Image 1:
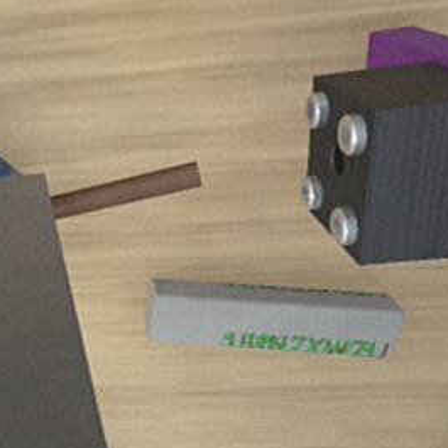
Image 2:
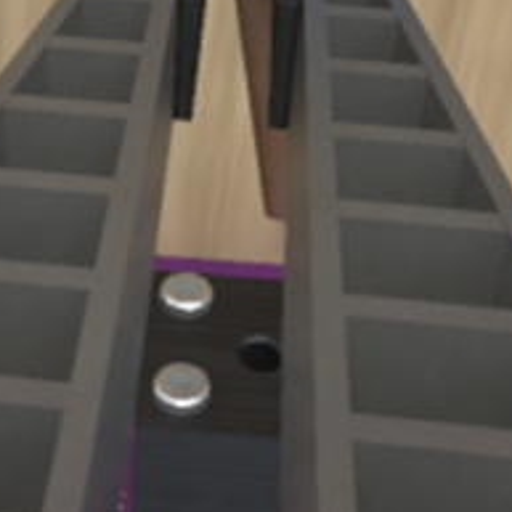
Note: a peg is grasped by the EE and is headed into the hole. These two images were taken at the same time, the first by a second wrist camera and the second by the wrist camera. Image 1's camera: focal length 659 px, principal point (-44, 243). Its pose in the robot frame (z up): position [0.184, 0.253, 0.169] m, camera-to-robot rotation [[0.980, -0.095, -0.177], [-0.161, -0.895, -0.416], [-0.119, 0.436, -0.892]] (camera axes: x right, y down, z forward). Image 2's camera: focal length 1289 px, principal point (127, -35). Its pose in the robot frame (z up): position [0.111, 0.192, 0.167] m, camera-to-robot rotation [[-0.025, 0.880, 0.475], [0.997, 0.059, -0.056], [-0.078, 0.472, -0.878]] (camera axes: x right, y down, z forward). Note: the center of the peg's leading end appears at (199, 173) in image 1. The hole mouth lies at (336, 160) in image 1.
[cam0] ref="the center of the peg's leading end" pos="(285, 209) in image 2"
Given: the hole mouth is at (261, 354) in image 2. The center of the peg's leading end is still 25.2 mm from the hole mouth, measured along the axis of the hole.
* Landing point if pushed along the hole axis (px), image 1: (340, 158)
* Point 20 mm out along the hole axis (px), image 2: (273, 233)

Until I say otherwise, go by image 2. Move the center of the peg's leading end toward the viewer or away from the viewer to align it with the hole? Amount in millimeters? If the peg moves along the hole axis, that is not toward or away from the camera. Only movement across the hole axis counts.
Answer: Away, 1 mm

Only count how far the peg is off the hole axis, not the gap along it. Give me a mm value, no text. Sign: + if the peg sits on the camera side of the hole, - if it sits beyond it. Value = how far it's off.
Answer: 1
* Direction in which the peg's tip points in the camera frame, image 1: [0.91, -0.21, -0.36]
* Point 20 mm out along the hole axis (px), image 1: (225, 172)

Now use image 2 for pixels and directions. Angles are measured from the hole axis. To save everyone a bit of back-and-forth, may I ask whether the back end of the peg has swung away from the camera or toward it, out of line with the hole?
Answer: Away

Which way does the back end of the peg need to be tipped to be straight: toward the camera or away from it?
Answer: The back end needs to be tipped toward the camera.

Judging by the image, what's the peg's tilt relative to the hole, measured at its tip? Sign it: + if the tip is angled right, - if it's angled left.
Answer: 12°
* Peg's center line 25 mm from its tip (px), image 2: (260, 18)
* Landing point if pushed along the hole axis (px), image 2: (268, 363)
